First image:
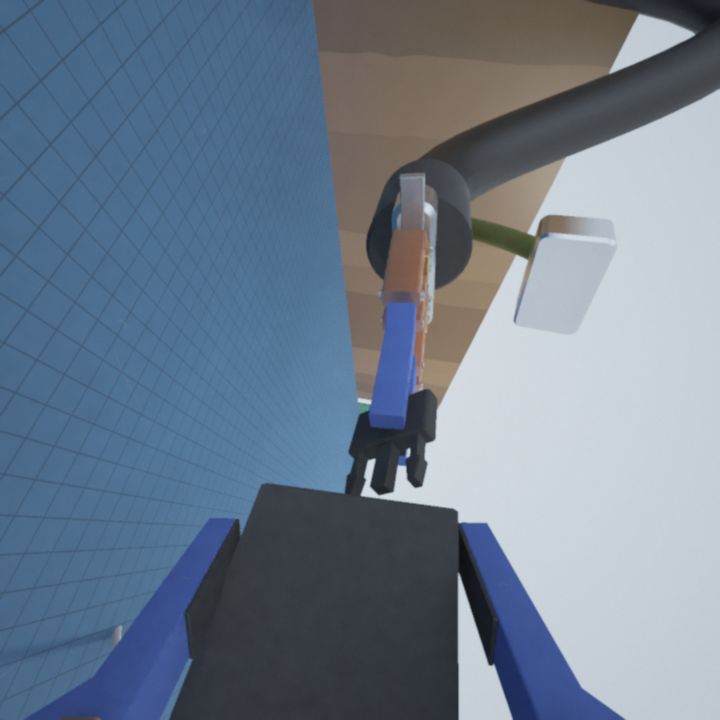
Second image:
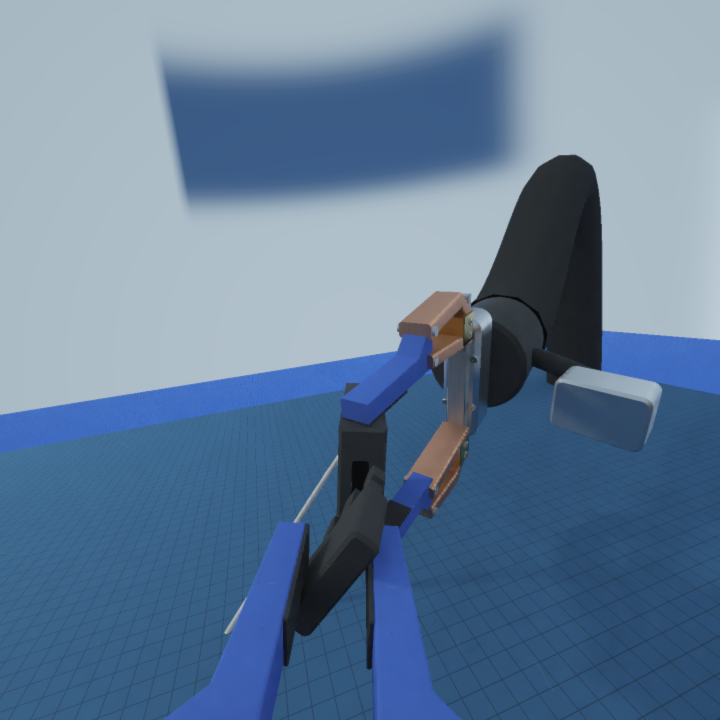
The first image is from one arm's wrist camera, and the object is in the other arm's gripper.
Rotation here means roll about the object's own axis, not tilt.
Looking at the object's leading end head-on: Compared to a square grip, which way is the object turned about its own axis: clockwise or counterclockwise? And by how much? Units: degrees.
31 degrees counterclockwise
